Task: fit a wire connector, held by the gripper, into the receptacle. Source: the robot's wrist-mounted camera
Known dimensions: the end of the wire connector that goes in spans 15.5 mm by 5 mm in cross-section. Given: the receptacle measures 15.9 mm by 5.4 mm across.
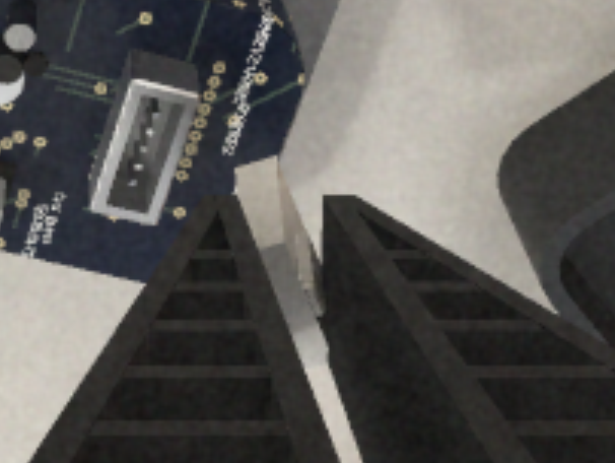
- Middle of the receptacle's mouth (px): (144, 155)
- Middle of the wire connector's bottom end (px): (276, 212)
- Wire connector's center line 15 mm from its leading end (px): (283, 290)
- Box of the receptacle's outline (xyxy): [105, 94, 185, 214]
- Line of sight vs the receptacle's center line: 30°
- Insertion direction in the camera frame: [-0.01, -0.43, 0.90]
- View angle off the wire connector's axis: 35°
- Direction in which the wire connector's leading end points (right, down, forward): [0.04, -0.46, 0.88]
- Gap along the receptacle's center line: 0.0069 m
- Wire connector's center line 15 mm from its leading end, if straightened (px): (291, 286)
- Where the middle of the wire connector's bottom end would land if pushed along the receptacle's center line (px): (270, 182)

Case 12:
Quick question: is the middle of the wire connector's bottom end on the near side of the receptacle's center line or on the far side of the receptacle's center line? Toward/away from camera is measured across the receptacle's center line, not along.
Far side

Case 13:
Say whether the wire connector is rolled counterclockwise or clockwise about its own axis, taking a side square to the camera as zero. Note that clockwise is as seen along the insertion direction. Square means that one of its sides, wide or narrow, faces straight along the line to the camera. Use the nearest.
Counterclockwise

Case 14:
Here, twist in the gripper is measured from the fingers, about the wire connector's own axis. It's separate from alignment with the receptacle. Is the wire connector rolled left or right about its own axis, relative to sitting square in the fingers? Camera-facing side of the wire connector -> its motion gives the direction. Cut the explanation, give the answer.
Left

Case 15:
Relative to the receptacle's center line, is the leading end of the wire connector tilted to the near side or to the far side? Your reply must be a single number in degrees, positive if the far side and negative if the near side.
-2

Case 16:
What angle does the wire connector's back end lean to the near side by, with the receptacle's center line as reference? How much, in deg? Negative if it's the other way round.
-2

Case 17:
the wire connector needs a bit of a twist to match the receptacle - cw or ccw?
cw

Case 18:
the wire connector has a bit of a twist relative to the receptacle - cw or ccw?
ccw

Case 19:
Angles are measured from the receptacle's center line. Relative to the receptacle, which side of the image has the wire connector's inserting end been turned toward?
Right
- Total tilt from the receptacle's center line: 4°
